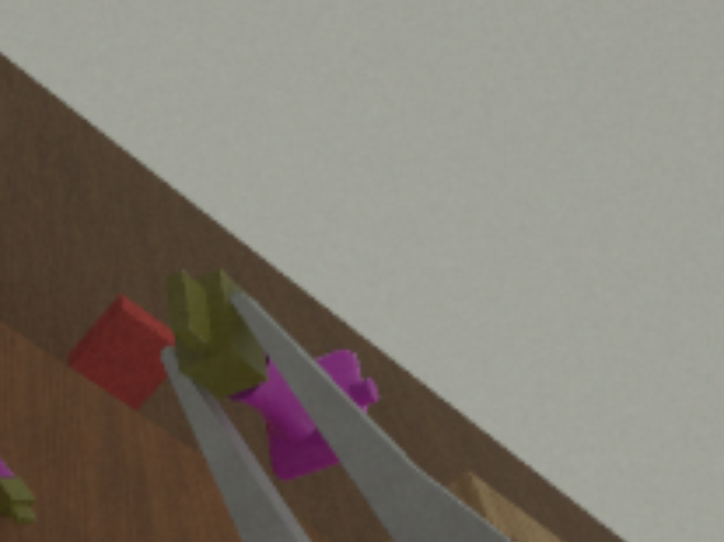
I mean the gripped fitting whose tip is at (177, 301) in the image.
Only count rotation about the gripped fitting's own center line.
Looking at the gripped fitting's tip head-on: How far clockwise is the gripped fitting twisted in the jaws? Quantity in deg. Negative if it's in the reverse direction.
19.9

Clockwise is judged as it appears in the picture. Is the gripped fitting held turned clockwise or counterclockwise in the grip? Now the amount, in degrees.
19.9 deg clockwise

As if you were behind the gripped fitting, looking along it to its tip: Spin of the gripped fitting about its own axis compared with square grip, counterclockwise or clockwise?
Counterclockwise
